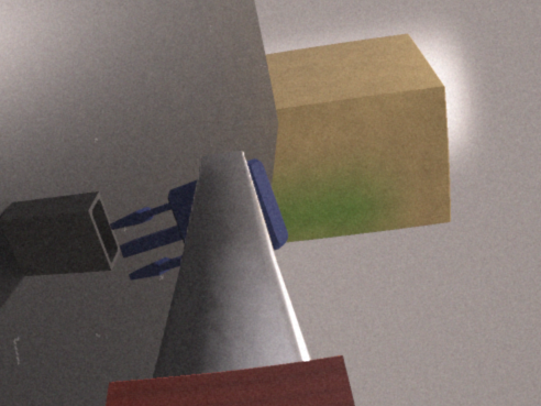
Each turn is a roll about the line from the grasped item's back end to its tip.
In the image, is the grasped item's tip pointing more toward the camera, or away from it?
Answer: Away
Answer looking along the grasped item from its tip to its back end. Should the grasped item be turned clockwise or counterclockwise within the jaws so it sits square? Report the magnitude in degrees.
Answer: Clockwise, 25°
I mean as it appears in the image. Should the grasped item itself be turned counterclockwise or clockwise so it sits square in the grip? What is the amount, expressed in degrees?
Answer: Counterclockwise, 25°
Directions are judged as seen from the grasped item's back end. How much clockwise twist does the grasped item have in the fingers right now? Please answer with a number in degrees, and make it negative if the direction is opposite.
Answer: 25
